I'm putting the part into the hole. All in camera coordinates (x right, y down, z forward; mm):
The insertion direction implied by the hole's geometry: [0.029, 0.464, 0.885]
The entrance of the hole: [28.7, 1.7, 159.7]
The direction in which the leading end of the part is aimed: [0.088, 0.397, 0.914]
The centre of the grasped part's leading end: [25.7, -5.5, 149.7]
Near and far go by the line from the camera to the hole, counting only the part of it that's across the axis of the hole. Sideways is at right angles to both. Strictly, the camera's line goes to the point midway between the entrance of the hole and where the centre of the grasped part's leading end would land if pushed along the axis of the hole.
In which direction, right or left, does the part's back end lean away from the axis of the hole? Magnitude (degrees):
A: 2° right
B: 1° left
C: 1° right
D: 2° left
D
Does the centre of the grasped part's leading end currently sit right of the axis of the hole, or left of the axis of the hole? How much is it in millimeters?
left, 3.0 mm
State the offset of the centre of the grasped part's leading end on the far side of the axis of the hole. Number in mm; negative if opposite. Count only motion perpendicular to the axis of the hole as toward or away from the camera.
+0.9
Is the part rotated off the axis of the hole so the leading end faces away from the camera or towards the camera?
away
